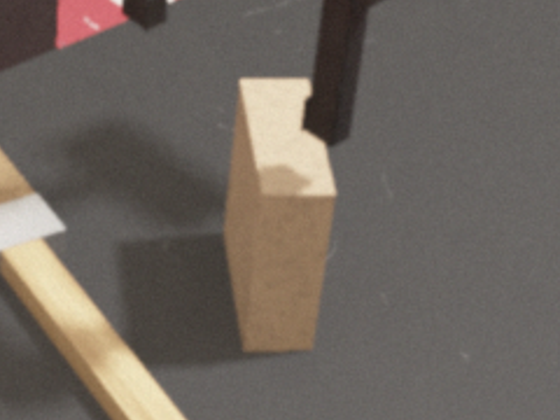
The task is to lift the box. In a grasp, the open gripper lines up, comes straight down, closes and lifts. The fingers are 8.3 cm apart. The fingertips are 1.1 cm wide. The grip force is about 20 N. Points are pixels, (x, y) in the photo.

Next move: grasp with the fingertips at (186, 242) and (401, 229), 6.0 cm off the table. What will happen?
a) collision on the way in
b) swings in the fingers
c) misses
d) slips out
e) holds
e
